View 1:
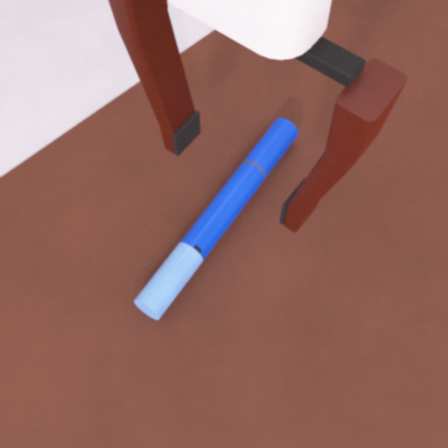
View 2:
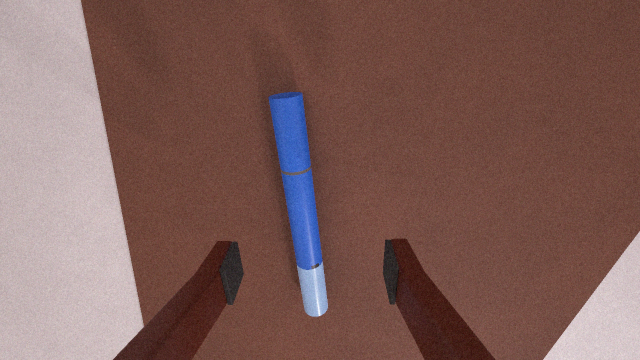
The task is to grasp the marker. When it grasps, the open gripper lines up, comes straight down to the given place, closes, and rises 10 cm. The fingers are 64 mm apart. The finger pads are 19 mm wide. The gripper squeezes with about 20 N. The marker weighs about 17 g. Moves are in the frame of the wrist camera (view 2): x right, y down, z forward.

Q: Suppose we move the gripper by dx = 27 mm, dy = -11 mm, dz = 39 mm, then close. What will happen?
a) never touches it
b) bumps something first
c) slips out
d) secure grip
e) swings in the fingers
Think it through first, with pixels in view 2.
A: Open fingertips: (305, 221) and (416, 220)
Their height above the table: 6 mm
Way in: a finger hits the marker at (301, 217).
Answer: b

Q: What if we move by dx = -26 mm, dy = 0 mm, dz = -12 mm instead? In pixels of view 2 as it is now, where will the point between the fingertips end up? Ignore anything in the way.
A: (247, 265)

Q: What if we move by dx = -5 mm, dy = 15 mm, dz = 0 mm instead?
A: (300, 290)

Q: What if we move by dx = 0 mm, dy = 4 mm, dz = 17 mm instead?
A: (312, 256)

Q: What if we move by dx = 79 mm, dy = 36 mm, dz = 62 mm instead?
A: (434, 286)
